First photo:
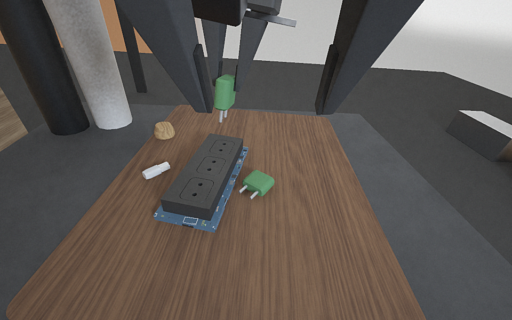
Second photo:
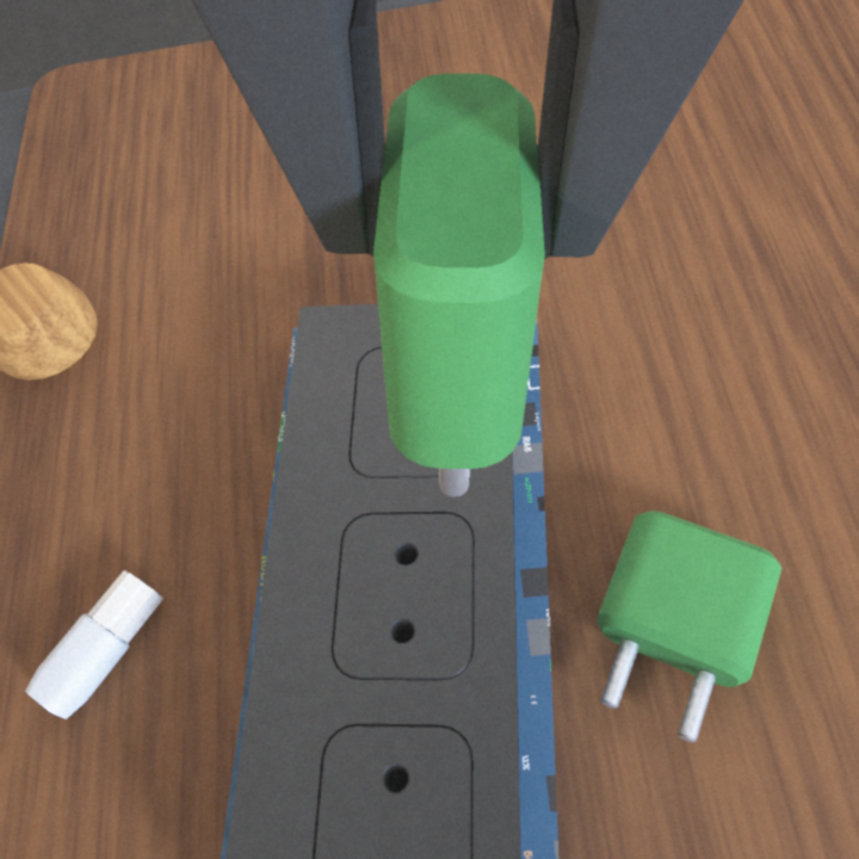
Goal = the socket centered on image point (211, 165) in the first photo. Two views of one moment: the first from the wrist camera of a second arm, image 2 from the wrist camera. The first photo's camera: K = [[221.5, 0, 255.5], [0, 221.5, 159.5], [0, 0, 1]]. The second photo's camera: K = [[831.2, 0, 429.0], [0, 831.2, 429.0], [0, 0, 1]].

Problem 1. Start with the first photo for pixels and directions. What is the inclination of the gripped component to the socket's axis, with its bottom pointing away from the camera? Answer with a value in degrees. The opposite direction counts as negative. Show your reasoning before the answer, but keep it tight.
If it were straight, the gripped component would be seen about 64° from end-on
It's seen about 69° from end-on
Its top leans 69 - 64 = 5° further from the camera, so its bottom points nearer to the camera
=> -5
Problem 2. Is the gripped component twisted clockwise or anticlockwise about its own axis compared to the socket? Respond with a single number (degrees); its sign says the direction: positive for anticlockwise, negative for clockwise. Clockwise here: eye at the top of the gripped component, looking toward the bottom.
0
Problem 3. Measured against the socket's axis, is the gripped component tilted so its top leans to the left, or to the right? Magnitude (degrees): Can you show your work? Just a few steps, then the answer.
Bottom at x=222, y=119
50 mm back along its center line: x=227, y=77
If it were straight, that would be at x=221, y=78
The difference has a component of 5.6 px to the right
At about 0.91 px/mm, that's 5.6 / 0.91 = 6.2 mm
Its top leans asin(6.2 / 50) = 7° that way, so its bottom points to the left
=> 7° right
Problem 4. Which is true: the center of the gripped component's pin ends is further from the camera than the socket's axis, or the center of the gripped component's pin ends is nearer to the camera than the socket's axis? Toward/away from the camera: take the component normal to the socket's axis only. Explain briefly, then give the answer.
The first photo: bottom at x=222, y=119, socket at x=211, y=165
The second photo: bottom at x=455, y=434, socket at x=404, y=591
Let g be the gap along the axis, d the offset away from the first photo's camera, and s the offset to the right in the first photo
s ≈ 17.0 mm
In the first photo it looks 55.8 mm out along the axis: 0.79 g + 0.61 d - 0.02 s = 55.8
In the second photo it looks 19.2 mm out along the axis: 0.34 g + 0.94 d - 0.06 s = 19.2
Solving: g = 75.6 mm, d = -5.8 mm
=> Nearer
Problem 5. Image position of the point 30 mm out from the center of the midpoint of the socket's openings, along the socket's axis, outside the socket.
x=210, y=148
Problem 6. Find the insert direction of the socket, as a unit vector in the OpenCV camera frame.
[-0.07, 0.80, 0.59]
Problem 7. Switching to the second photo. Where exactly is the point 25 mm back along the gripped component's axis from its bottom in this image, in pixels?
x=457, y=324
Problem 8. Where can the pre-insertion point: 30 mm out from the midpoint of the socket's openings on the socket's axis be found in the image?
x=385, y=544
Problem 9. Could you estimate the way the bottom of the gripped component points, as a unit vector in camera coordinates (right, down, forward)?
[0.01, 0.59, 0.81]
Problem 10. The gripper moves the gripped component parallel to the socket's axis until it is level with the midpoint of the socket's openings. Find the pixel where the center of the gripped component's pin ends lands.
x=480, y=591
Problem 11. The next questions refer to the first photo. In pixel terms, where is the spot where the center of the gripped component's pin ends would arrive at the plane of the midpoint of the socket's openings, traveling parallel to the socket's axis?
x=223, y=167
